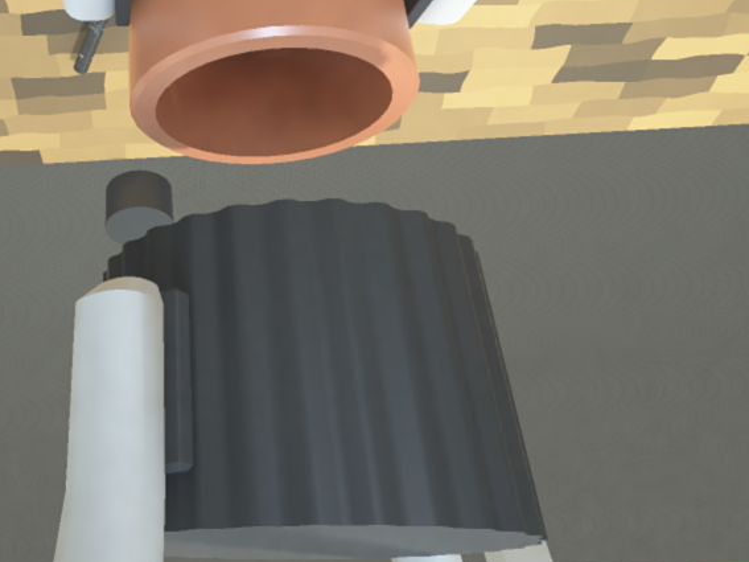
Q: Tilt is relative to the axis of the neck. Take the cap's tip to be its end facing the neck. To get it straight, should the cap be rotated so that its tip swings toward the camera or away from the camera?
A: Toward the camera

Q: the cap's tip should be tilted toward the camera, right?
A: yes

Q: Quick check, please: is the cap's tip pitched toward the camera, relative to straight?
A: No
